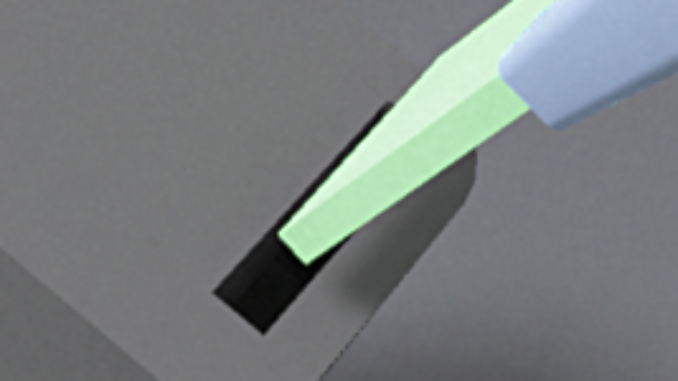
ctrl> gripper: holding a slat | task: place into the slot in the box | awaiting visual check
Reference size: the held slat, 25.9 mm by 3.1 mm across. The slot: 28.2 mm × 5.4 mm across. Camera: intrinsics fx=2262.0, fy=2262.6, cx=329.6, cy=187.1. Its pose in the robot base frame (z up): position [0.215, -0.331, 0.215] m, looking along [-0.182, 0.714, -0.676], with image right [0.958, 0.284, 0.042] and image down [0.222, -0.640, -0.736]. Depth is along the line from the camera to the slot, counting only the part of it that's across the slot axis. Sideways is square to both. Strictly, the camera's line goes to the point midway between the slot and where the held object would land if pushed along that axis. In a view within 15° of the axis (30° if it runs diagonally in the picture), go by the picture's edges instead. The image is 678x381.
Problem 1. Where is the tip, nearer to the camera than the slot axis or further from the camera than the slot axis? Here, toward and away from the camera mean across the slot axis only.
further
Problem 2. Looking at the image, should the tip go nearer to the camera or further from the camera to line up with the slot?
nearer
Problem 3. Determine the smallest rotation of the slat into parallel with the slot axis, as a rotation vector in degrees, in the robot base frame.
[-3, -11, 0]
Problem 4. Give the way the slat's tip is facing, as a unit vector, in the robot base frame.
[-0.56, 0.14, -0.82]
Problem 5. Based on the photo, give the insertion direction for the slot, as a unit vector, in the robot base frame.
[-0.39, 0.10, -0.92]
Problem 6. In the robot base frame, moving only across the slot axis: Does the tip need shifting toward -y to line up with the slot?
yes
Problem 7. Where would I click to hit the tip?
(374, 156)
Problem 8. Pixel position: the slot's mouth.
(329, 212)
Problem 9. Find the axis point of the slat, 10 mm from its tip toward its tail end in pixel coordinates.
(444, 105)
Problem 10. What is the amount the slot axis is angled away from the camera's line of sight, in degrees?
40°
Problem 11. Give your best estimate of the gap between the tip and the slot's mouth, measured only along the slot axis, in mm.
7.0 mm
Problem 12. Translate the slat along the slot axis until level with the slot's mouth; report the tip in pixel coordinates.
(341, 201)
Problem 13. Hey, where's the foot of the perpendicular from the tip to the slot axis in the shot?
(362, 166)
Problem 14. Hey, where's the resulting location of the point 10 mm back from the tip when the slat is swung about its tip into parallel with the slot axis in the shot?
(425, 87)
